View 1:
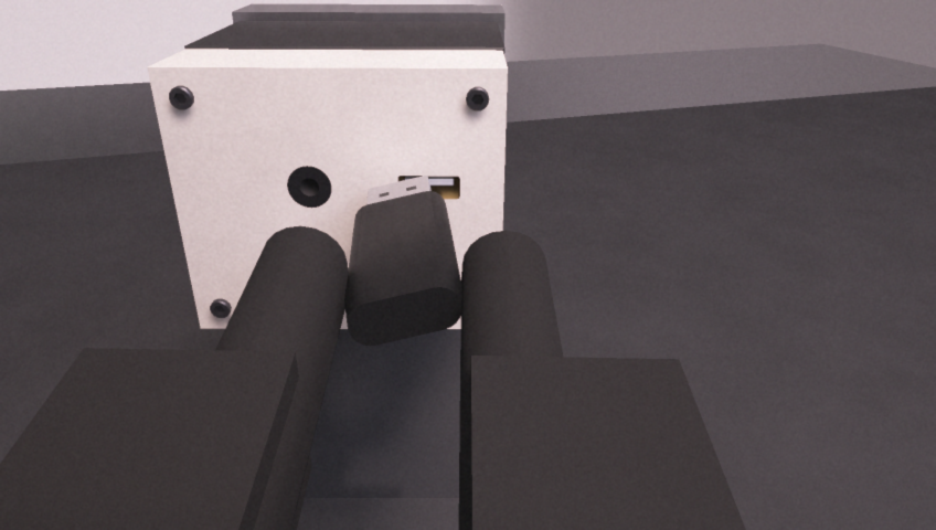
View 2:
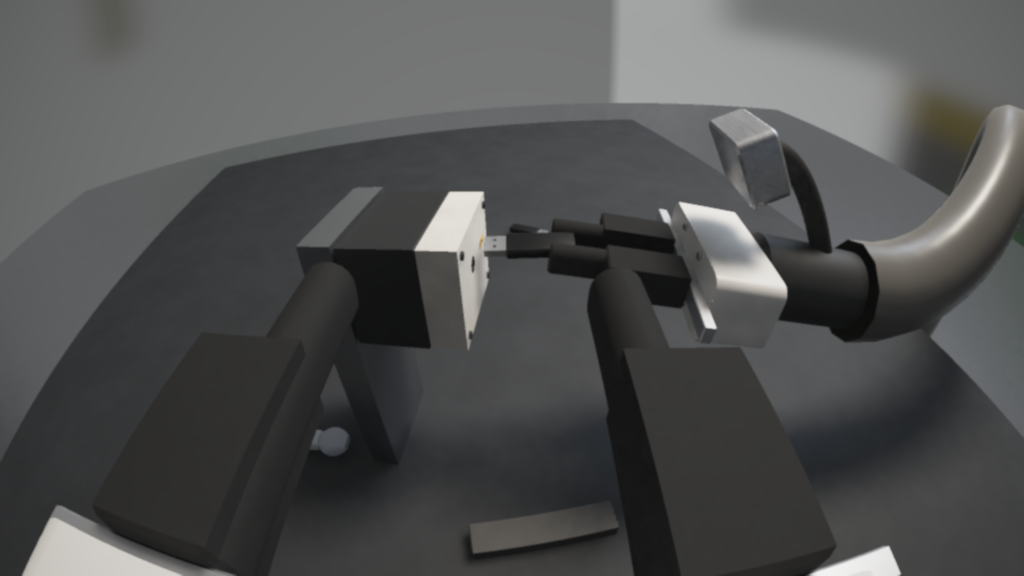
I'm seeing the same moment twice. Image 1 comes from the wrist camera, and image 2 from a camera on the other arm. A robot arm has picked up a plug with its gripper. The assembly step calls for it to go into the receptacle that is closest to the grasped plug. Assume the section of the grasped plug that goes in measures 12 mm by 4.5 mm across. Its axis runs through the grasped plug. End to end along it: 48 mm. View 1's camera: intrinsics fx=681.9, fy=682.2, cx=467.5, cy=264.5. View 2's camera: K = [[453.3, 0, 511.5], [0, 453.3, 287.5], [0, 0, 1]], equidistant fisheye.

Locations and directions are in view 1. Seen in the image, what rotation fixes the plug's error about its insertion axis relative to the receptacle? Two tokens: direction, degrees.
clockwise 11.8
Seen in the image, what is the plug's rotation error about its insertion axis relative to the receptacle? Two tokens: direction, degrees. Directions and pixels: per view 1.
anticlockwise 11.8
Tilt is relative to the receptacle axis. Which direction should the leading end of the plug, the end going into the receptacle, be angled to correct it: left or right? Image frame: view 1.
right
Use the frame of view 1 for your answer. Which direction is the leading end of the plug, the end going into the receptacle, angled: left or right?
left
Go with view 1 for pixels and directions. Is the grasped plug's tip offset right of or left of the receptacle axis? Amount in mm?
Left, 5.4 mm
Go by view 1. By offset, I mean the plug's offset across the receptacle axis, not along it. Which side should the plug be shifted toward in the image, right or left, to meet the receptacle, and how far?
Right, 5.4 mm
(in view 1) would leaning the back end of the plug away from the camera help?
yes
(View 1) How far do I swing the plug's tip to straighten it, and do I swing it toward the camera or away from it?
1.9°, toward the camera
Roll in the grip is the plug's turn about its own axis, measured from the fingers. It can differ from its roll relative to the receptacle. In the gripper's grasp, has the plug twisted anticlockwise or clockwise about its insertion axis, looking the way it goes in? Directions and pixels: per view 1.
Anticlockwise
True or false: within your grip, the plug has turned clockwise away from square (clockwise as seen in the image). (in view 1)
False
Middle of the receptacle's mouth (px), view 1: [429, 187]
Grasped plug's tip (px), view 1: [400, 192]
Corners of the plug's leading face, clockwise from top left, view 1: [367, 188], [427, 174], [432, 195], [373, 209]
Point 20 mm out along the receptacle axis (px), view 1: [423, 228]
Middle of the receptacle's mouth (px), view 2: [481, 241]
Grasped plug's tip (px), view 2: [484, 246]
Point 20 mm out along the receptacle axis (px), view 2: [517, 242]
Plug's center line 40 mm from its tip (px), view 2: [558, 244]
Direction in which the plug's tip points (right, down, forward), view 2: [-1.00, 0.02, 0.04]
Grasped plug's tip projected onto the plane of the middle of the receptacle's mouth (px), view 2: [479, 246]
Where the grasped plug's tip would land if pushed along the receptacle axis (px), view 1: [401, 187]
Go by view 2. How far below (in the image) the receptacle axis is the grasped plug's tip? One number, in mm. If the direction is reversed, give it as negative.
2.6
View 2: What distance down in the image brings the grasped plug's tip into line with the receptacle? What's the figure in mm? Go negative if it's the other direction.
-2.6
